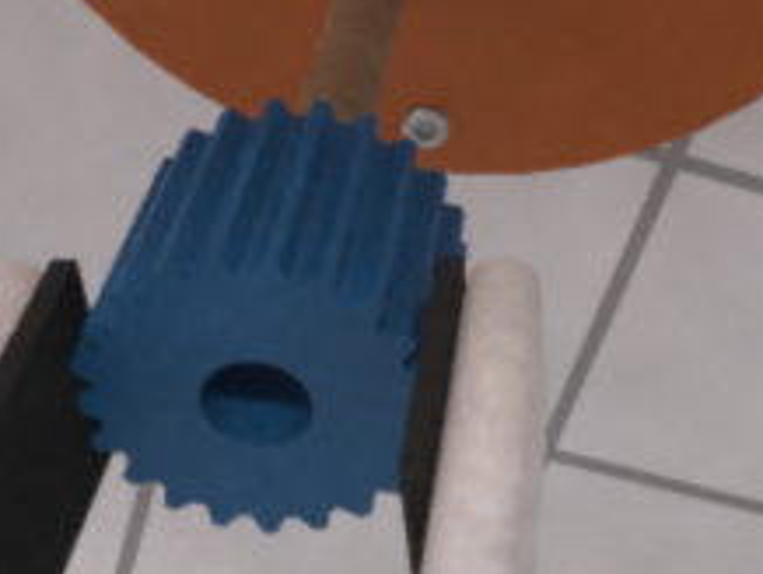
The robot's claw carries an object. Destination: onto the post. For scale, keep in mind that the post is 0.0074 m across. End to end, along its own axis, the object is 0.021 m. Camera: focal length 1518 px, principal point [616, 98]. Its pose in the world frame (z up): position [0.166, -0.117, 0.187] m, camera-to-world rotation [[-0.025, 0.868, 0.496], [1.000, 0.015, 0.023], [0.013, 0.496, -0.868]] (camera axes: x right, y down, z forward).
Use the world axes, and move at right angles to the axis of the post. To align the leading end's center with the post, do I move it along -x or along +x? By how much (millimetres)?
0.0 mm

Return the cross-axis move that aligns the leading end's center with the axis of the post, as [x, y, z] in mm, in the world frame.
[0.0, -0.6, 0.0]

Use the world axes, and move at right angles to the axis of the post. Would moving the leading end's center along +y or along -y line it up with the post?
-y

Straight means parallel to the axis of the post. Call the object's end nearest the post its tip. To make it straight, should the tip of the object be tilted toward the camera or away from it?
The tip should be tilted 2° away from the camera.

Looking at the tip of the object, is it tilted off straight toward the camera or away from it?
Toward

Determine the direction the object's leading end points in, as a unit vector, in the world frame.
[-0.04, 0.03, -1.00]

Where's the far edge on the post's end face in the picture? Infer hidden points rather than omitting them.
[324, 154]

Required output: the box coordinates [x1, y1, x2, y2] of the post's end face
[306, 115, 354, 155]

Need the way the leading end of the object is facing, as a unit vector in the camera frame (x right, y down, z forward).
[0.01, -0.53, 0.85]

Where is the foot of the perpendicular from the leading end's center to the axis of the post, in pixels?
[301, 233]

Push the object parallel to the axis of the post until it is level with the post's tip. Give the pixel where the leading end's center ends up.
[336, 135]

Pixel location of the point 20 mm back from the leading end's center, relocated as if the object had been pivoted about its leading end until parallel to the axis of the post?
[264, 389]

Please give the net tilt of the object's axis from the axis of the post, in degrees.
3°
